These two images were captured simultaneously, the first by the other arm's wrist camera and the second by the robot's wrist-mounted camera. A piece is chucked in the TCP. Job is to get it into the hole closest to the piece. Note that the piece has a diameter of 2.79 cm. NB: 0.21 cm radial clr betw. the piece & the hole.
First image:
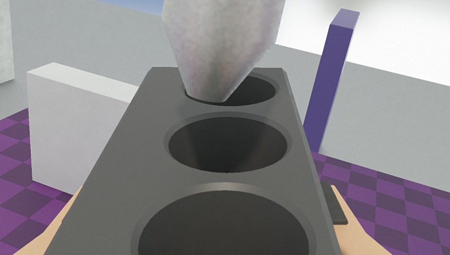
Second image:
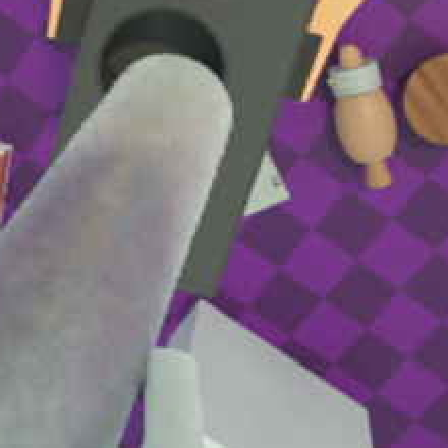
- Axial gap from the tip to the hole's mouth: 13.1 mm
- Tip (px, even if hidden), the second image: (186, 85)
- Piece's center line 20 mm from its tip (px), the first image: (221, 15)
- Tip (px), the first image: (206, 96)
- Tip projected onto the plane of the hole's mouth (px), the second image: (184, 70)
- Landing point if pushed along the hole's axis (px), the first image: (207, 142)
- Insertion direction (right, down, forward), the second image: [-0.07, -0.31, 0.95]
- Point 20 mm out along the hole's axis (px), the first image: (227, 67)
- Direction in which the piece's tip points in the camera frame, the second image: [0.17, -0.40, 0.90]
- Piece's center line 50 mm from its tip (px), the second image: (131, 186)
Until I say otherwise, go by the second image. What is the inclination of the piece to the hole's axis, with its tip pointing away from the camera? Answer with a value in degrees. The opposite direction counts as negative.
-5
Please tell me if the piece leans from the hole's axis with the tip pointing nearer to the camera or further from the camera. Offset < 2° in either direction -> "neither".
Nearer
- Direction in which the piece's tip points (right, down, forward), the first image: [-0.20, 0.94, 0.29]
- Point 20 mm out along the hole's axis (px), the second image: (162, 96)
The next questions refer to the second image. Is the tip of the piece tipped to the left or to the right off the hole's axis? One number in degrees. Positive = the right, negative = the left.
14
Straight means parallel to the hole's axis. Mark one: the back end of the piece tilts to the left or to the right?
left
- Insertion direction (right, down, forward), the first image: [0.00, 0.89, 0.45]
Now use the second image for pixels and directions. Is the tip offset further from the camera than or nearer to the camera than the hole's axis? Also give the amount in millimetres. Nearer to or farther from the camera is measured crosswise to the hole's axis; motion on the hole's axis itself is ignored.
Nearer, 0.5 mm
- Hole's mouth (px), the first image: (227, 138)
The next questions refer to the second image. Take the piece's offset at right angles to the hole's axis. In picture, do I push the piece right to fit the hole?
No
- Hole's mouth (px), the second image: (162, 73)
